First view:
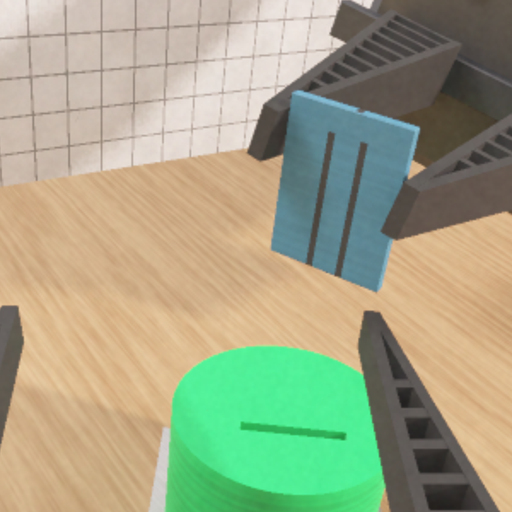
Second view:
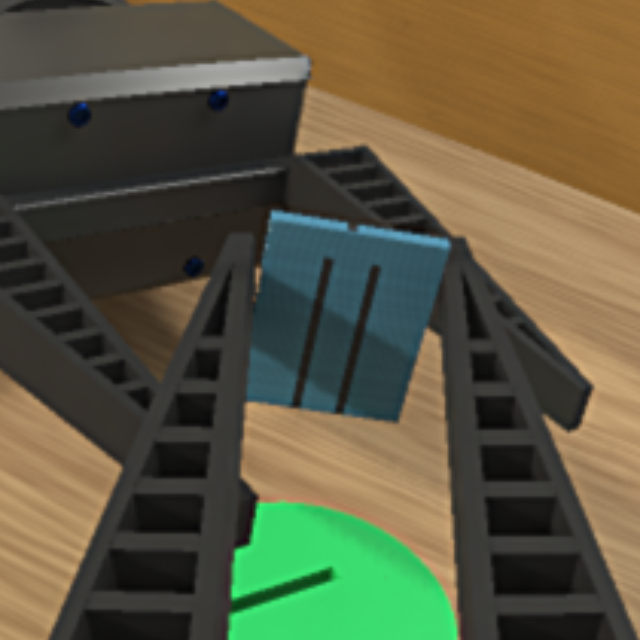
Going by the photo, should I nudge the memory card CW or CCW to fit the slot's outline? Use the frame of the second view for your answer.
Nudge it 31° CCW.
